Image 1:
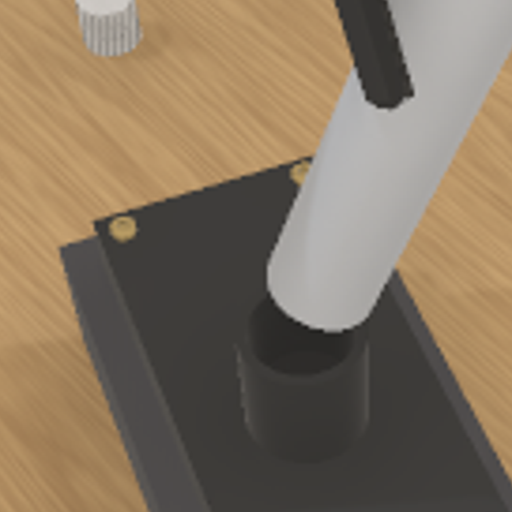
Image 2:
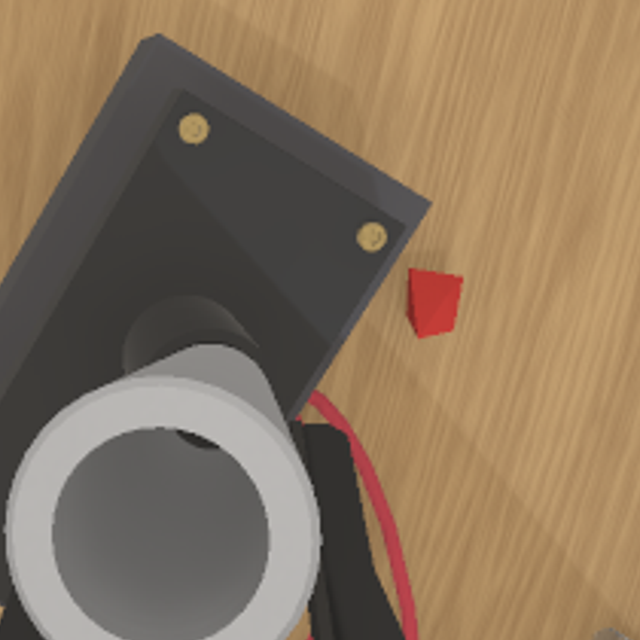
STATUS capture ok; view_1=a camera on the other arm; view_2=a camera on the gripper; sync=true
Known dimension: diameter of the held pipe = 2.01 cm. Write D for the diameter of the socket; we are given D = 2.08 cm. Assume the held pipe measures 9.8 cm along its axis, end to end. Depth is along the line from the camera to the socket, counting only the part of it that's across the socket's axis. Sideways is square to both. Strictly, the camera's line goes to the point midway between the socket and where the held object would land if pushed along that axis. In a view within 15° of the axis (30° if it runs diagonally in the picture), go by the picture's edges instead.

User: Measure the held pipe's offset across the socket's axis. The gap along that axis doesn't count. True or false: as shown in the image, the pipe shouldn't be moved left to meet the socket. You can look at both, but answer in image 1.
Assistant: False
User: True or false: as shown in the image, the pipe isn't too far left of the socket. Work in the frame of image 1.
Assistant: True
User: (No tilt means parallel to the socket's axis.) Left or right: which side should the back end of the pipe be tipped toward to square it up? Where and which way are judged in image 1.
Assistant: Left
